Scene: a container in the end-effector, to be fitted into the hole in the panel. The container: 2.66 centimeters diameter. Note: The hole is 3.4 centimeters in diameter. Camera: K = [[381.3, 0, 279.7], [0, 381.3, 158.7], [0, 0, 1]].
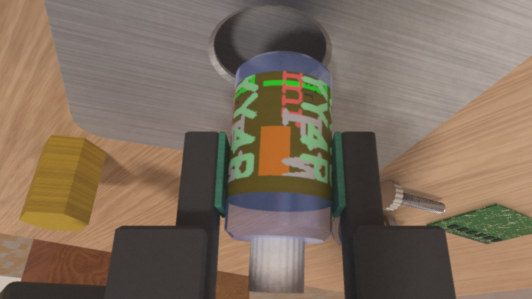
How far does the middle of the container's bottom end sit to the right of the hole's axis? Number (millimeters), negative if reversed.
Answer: 4
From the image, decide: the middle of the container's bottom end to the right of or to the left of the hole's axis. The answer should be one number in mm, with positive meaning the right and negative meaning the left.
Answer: 4
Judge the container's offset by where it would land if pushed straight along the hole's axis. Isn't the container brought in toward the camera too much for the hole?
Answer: Yes
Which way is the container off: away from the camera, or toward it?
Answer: toward
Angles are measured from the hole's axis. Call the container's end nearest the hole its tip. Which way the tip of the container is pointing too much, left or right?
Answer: It points too much to the right.
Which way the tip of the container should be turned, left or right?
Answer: It should be turned to the left.
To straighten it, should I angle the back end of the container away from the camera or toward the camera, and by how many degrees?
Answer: Toward the camera, 11 degrees
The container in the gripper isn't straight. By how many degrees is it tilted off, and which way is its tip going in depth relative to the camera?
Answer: 11°, tip toward the camera
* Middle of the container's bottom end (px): [283, 73]
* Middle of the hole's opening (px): [270, 55]
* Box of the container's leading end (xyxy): [244, 50, 324, 92]
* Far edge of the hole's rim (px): [270, 90]
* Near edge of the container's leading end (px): [284, 51]
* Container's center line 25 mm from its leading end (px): [280, 158]
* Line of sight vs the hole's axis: 47°
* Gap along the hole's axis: 10 mm
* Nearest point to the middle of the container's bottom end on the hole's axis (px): [269, 81]
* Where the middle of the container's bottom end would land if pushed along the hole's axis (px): [283, 47]
